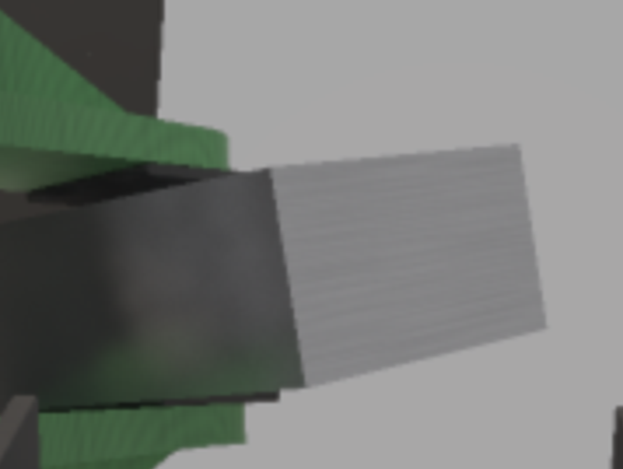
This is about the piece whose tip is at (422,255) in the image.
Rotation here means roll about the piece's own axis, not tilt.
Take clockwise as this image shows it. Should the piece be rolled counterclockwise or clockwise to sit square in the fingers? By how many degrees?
8° clockwise
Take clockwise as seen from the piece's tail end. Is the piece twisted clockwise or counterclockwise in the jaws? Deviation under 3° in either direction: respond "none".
Clockwise
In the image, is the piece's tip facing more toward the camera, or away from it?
Toward
